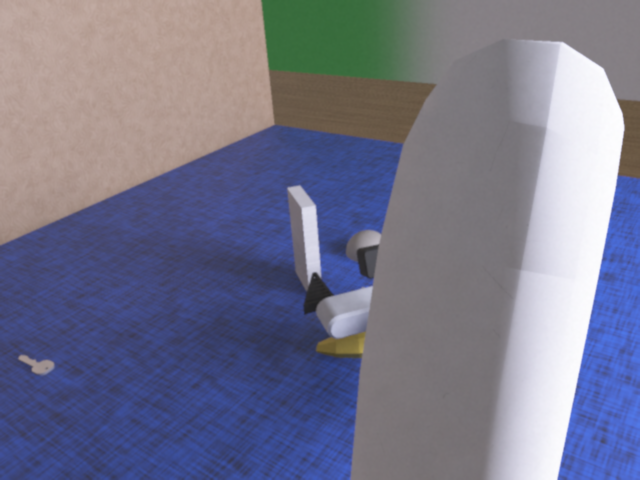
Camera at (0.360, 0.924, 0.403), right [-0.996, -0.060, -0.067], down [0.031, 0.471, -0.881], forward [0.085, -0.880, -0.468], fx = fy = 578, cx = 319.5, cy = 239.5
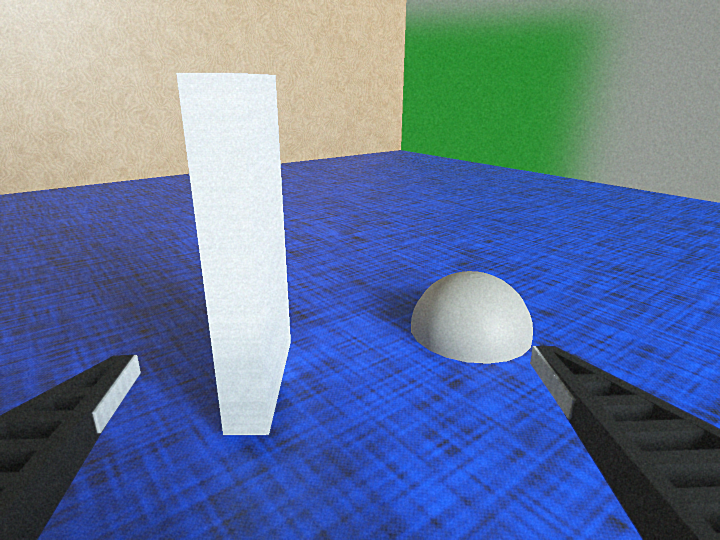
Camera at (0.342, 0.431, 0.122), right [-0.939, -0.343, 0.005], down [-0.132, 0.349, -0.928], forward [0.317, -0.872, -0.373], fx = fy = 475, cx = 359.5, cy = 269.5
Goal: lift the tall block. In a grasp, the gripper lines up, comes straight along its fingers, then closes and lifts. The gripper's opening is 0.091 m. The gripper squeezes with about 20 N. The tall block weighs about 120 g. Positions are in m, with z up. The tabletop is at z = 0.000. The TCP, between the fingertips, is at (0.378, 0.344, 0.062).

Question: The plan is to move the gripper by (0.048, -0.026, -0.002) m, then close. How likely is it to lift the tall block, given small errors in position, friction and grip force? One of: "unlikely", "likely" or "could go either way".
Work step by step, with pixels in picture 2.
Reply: Open fingertips: (78, 295) and (372, 290)
Their height above the table: 0.060 m
Way in: clear.
Between the pads: nothing. They close 0.004 m short of it.
Answer: unlikely

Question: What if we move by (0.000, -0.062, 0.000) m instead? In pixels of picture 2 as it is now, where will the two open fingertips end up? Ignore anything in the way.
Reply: (275, 268) and (536, 265)

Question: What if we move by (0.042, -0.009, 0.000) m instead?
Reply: (42, 316) and (375, 310)

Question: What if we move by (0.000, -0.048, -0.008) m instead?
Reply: (255, 306) and (532, 301)
